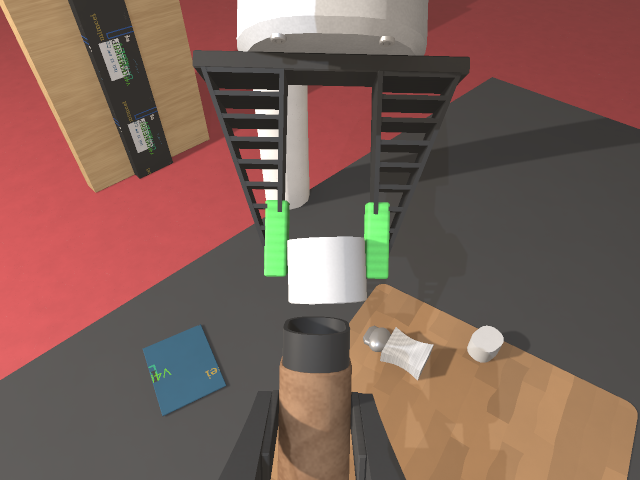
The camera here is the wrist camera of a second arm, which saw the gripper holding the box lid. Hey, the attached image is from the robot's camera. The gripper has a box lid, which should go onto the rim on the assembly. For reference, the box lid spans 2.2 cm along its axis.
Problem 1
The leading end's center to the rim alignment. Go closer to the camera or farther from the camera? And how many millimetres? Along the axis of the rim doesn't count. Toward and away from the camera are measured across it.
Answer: Closer, 5.0 mm
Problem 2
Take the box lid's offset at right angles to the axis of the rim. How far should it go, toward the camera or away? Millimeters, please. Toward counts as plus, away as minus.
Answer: +5.0 mm
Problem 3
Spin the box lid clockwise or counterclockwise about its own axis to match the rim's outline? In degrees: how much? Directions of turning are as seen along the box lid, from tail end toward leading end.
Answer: 0°
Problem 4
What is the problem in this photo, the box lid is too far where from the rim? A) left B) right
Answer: B
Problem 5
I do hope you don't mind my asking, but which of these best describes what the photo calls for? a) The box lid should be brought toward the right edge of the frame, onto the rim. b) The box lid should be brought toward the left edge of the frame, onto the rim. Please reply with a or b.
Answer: b
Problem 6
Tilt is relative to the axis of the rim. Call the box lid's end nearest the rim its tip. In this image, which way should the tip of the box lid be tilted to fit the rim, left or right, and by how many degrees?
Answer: Left, 3 degrees
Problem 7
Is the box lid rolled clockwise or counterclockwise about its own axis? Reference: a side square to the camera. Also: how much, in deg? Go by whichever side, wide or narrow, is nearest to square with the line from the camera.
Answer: Counterclockwise, 1°
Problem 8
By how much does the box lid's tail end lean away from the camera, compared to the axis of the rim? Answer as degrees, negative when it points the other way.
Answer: 5
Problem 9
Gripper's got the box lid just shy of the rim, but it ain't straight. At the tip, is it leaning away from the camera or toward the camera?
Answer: Toward
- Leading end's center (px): (327, 300)
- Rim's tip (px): (316, 324)
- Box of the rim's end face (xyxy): [283, 316, 350, 335]
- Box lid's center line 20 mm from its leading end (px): (325, 244)
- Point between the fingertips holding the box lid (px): (325, 275)
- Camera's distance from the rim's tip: 15.7 cm
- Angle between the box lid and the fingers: 6°
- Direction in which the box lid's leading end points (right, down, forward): [0.03, 1.00, -0.07]
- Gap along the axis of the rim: 7.9 mm
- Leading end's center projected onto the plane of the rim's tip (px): (327, 322)
